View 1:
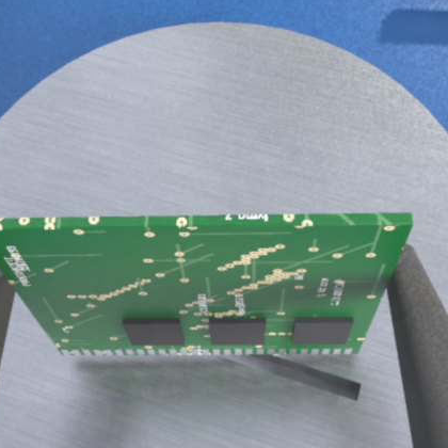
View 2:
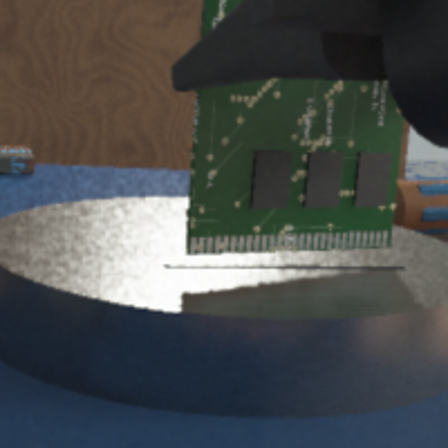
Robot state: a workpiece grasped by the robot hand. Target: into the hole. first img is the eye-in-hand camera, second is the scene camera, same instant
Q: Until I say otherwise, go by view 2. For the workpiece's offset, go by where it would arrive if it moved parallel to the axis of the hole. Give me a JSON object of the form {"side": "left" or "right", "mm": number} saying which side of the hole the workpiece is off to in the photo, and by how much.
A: {"side": "right", "mm": 0.7}
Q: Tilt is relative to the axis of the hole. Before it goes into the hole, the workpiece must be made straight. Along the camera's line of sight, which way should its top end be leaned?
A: Toward the camera
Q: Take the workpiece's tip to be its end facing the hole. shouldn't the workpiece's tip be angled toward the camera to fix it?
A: no
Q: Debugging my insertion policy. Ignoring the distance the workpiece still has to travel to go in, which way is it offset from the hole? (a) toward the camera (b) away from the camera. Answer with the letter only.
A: a
